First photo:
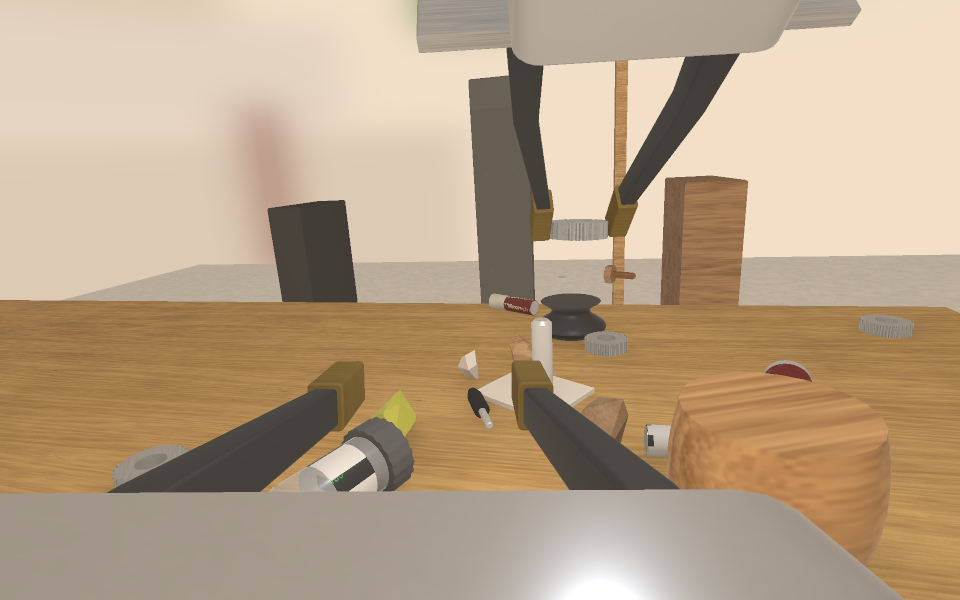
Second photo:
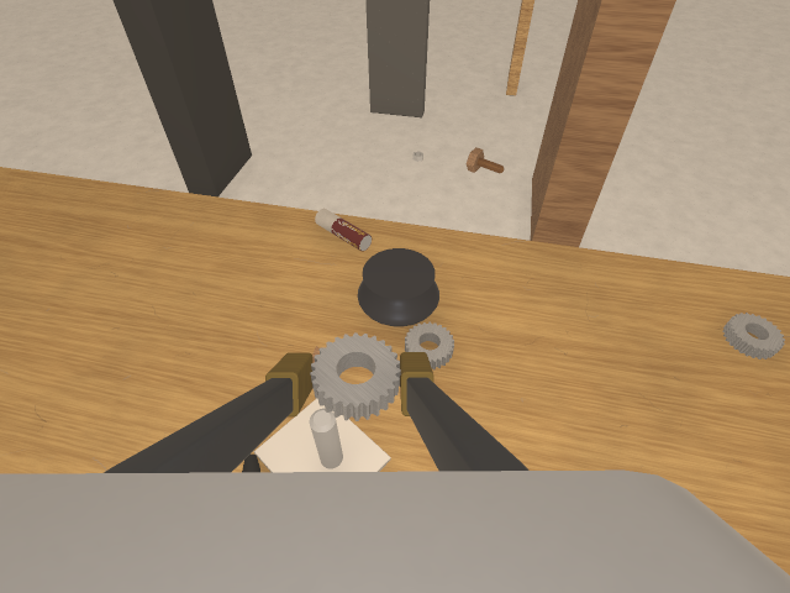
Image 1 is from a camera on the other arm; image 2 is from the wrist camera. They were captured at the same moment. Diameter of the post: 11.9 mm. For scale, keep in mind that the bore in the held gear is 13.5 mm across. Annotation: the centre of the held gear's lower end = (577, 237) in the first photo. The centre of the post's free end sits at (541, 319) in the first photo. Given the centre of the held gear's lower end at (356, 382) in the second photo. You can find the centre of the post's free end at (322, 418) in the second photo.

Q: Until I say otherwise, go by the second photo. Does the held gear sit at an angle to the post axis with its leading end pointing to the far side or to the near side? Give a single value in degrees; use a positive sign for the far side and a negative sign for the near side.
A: -1.4
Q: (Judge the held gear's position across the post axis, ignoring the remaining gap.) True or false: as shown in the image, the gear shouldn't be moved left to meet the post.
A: False
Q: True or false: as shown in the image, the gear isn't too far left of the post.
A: True
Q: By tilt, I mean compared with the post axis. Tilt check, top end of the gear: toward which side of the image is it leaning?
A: Right
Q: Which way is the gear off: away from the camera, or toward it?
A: toward
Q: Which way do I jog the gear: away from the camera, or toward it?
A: away
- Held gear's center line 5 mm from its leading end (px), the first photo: (577, 228)
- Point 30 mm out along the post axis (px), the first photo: (540, 268)
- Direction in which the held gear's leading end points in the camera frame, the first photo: [0.02, 0.97, 0.22]
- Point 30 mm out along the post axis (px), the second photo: (313, 382)
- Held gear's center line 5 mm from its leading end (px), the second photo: (356, 374)
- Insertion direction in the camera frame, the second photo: [0.00, 0.68, 0.74]
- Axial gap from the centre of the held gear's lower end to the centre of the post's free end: 47.5 mm
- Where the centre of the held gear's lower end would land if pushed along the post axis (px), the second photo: (363, 440)
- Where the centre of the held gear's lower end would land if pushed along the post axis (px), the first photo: (578, 323)
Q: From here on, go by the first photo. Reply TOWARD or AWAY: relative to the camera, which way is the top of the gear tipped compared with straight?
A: AWAY
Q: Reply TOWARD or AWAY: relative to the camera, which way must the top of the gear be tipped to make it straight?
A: TOWARD
